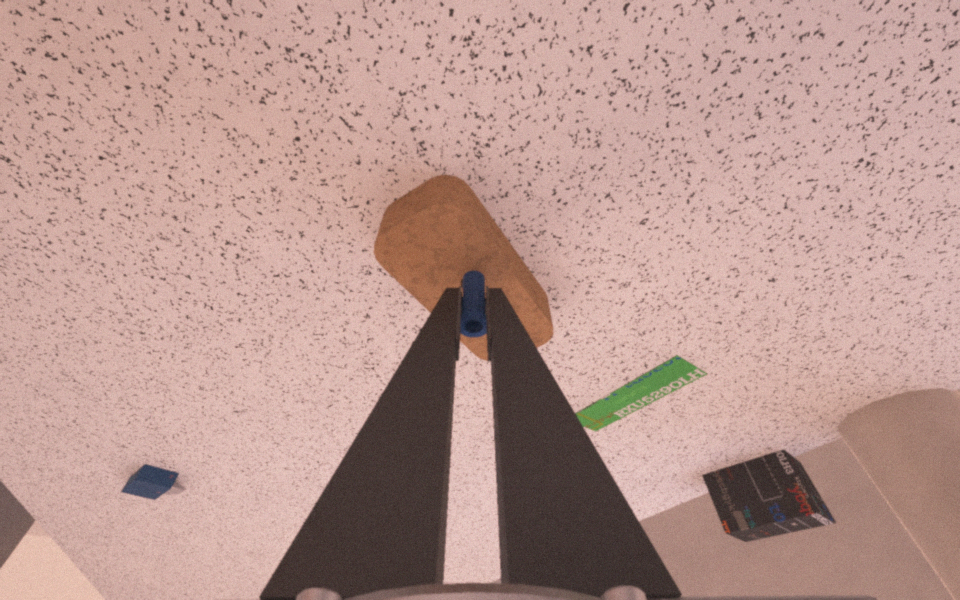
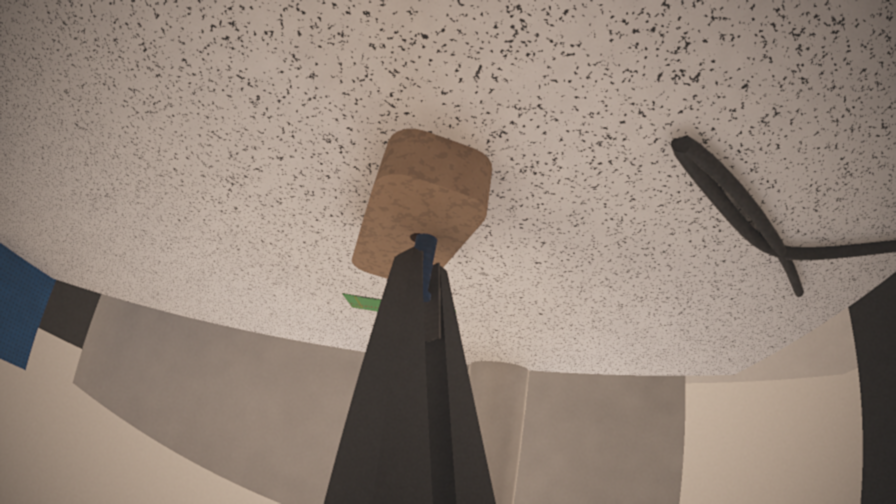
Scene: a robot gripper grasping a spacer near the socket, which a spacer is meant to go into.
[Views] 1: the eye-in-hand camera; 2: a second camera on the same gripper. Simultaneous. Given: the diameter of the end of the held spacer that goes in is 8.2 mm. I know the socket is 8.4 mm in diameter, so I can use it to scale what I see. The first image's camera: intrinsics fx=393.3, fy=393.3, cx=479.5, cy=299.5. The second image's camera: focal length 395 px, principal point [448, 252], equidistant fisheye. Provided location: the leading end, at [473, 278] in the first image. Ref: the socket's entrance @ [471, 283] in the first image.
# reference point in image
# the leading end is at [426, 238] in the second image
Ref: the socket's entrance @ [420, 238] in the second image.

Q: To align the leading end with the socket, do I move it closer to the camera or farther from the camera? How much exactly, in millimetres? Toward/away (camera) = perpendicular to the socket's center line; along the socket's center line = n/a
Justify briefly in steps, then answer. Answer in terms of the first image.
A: The first image: leading end at [473, 278], socket at [471, 283]
The second image: leading end at [426, 238], socket at [420, 238]
Let g be the gap along the axis, d the offset away from the first image's camera, and s the offset to the right in the first image
s ≈ 0.9 mm
In the first image it looks -1.8 mm out along the axis: 0.67 g + 0.74 d = -1.8
In the second image it looks 2.4 mm across the axis (right is positive): -0.68 d + 0.73 s = 2.4
Solving: g = 0.1 mm, d = -2.6 mm
Answer: 2.6 mm farther
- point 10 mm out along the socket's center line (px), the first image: [471, 302]
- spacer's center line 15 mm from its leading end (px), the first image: [473, 307]
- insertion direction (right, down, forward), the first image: [-0.01, -0.70, 0.71]
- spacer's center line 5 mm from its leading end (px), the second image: [424, 250]
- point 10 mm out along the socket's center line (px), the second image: [415, 262]
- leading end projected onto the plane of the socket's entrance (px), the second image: [426, 238]
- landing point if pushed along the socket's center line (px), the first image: [473, 278]
